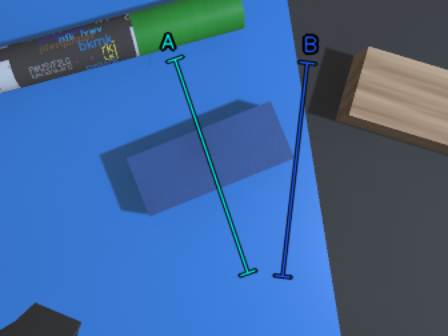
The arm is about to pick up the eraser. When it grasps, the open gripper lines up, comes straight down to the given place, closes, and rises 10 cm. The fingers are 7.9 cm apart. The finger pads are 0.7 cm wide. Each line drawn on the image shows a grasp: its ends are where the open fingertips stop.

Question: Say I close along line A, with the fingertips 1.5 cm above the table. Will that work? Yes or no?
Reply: No
